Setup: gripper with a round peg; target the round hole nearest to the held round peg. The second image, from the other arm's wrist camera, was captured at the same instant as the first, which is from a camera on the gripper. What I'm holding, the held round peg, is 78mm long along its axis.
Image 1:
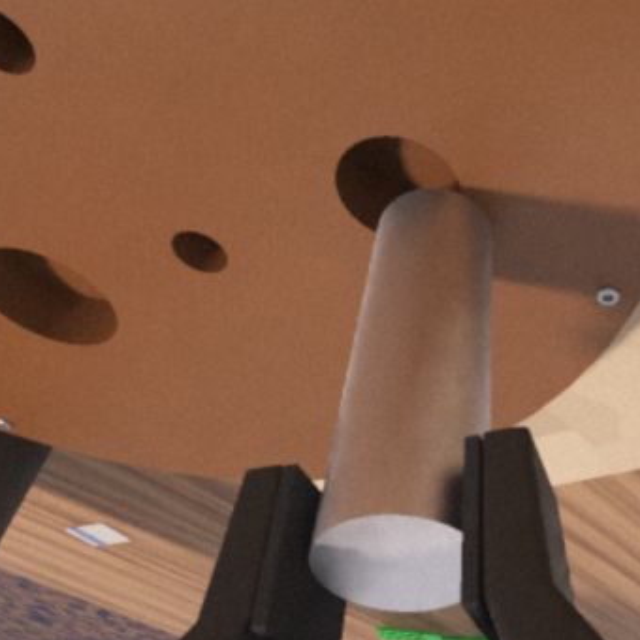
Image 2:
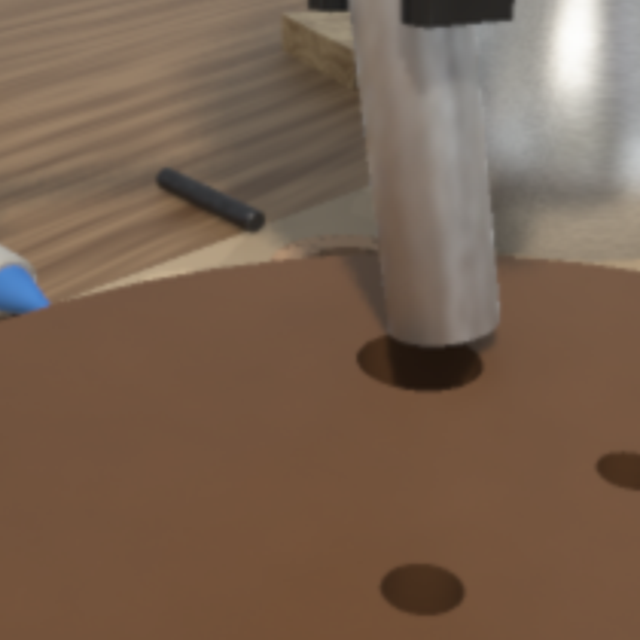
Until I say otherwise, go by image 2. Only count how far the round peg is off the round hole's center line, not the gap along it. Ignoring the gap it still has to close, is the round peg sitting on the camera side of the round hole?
No
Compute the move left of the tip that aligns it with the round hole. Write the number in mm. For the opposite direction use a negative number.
4
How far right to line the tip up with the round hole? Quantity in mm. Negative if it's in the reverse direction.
-4
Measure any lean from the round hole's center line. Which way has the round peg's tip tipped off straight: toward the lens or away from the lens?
Toward the lens, by 3°.
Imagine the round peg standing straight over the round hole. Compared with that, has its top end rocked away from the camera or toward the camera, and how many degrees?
Away from the camera, 3 degrees.
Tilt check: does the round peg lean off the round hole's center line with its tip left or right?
Right
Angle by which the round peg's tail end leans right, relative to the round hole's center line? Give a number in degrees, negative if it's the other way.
-10
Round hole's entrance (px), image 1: (398, 191)
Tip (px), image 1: (435, 239)
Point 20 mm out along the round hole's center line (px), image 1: (377, 259)
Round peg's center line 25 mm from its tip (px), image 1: (426, 315)
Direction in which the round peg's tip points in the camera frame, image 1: [0.01, -0.70, 0.72]
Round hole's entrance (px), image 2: (420, 360)
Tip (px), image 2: (444, 322)
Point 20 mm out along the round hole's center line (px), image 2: (427, 272)
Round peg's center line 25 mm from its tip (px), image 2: (432, 211)
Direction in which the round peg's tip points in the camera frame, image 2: [0.10, 0.92, 0.38]
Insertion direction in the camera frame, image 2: [-0.07, 0.90, 0.44]
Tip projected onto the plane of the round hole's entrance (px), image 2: (442, 340)
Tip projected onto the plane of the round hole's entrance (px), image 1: (438, 226)
